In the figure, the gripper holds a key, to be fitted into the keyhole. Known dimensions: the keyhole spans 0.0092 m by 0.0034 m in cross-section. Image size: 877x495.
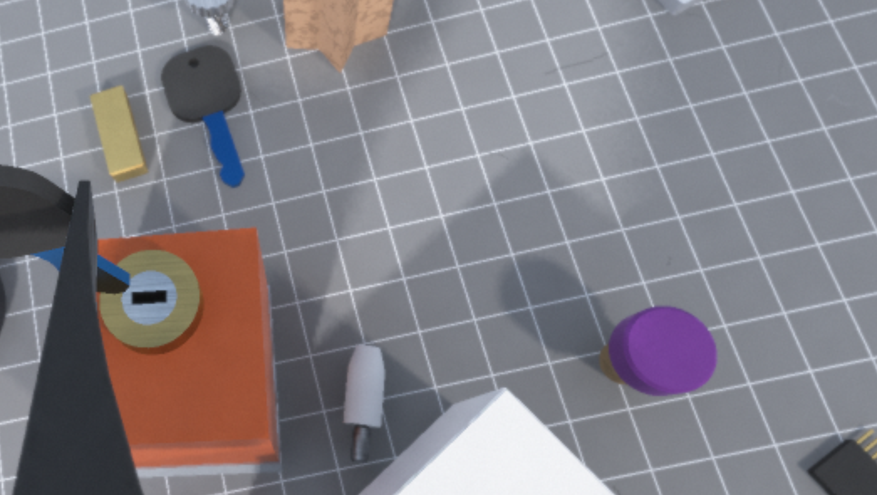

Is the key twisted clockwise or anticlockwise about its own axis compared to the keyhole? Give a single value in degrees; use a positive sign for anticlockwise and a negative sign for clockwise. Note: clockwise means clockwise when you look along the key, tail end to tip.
1
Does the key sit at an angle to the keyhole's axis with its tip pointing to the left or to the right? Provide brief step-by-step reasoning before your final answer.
Tip at (119, 287)
30 mm back along its center line: (37, 240)
If it were straight, that would be at (81, 236)
The difference has a component of 46.1 px to the left
At about 5.24 px/mm, that's 46.1 / 5.24 = 8.8 mm
Its tail end leans asin(8.8 / 30) = 17° that way, so its tip points to the right
Answer: right
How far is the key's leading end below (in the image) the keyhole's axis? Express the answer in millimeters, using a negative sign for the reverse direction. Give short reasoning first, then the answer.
Tip at (119, 287), keyhole at (149, 297)
Gap along the axis ≈ 31.1 mm
Pushed straight in, it lands at (148, 325)
Its miss has a component of 27.7 px toward the bottom of the picture
Scale that way ≈ 3.77 px/mm
Offset = 27.7 / 3.77 = 7.3 mm
Answer: 7.3
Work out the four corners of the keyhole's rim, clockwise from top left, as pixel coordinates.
(131, 292), (166, 290), (166, 302), (131, 304)
